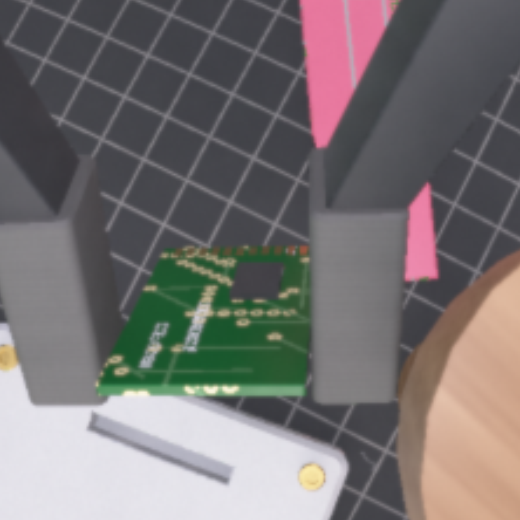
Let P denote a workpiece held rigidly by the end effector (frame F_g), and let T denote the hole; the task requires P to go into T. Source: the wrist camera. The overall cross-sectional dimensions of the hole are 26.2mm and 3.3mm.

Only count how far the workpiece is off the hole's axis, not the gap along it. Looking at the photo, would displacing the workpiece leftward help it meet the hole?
Yes
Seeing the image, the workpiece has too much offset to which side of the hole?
The right
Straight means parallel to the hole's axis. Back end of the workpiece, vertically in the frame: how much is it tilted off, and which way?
26.3°, down
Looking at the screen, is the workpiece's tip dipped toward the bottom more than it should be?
No
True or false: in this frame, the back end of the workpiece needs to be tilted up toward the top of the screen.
True
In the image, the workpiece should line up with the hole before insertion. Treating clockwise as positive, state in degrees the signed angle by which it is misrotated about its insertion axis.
-21.4°
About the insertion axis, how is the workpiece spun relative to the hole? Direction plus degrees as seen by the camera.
CCW 21.4°
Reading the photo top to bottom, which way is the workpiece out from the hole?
Toward the top
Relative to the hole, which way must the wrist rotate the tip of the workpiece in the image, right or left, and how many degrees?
Left, 1.6 degrees
